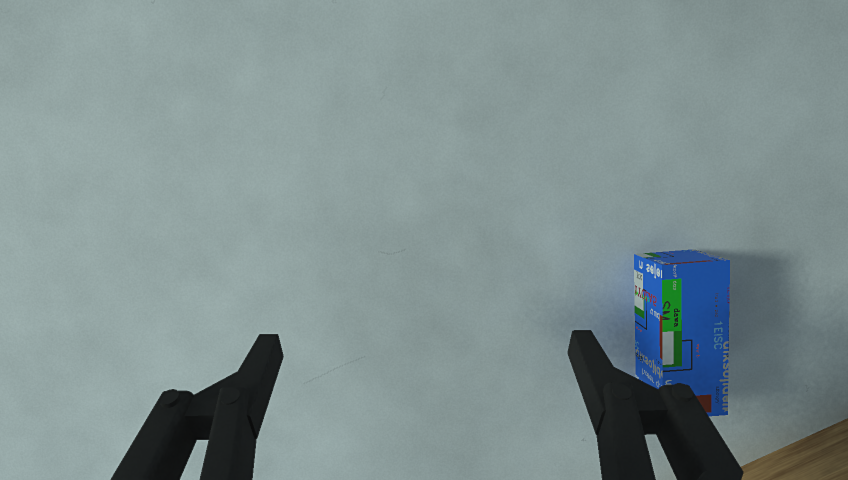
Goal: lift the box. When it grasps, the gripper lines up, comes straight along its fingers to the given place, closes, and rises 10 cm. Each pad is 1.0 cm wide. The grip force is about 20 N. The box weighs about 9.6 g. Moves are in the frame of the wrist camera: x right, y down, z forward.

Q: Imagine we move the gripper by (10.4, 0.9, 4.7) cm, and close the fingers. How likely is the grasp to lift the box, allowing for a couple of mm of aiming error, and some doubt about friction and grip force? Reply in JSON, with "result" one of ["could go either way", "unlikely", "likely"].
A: {"result": "likely"}

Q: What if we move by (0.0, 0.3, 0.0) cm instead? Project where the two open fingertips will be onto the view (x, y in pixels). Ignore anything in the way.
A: (281, 354) and (569, 351)

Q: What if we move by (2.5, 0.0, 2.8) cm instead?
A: (374, 329) and (615, 326)

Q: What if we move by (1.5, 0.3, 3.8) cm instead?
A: (349, 332) and (577, 329)

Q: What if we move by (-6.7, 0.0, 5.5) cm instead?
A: (158, 316) and (366, 313)

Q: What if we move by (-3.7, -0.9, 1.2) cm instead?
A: (178, 308) and (444, 305)

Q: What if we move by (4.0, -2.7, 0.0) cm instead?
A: (414, 254) and (702, 250)

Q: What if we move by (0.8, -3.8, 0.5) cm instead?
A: (310, 220) and (589, 216)
